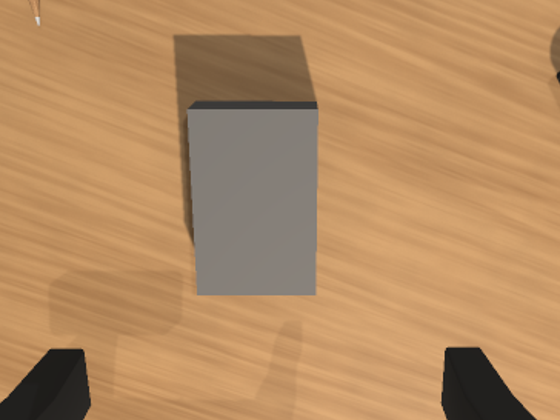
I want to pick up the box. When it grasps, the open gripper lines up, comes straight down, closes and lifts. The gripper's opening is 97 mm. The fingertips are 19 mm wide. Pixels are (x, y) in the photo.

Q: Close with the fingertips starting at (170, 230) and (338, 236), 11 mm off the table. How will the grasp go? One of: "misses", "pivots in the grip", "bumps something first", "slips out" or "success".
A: success
